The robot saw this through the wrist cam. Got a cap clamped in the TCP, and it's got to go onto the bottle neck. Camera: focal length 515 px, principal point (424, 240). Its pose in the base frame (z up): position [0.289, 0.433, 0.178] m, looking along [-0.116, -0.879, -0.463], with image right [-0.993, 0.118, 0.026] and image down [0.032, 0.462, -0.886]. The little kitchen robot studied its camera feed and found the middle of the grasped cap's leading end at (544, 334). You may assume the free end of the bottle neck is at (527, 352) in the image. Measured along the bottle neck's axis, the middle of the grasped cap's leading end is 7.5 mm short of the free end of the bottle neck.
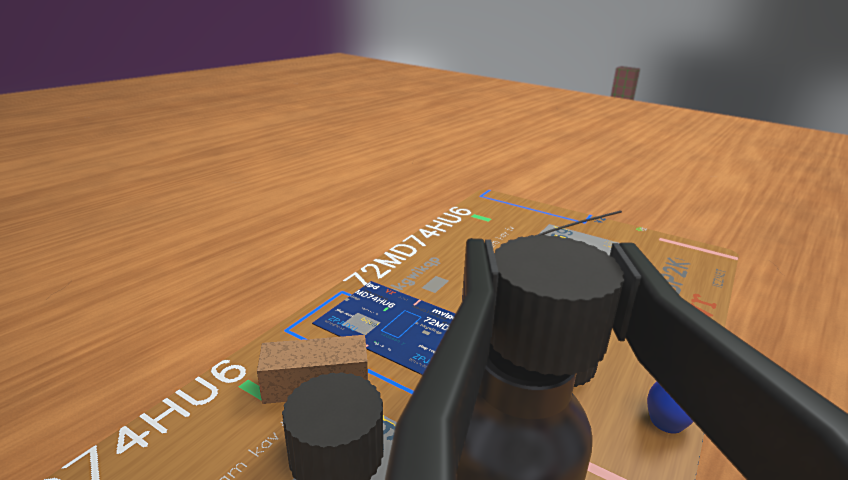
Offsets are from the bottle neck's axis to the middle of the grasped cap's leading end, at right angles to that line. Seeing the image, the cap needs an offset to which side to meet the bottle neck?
The left
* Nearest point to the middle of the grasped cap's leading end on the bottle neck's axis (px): (530, 334)
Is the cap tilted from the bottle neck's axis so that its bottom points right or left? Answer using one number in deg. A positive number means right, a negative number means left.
0
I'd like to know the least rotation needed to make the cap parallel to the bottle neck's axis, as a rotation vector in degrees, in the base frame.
[0, 0, 0]
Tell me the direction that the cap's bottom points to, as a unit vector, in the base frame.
[0.00, 0.00, -1.00]
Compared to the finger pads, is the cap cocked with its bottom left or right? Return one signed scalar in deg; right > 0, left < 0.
0
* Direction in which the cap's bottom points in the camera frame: [-0.03, 0.89, 0.46]
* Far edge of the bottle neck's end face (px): (532, 325)
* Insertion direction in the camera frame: [-0.03, 0.89, 0.46]
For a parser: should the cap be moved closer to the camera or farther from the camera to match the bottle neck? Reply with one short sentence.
It should be moved closer to the camera.
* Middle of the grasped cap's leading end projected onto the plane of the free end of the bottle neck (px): (541, 352)
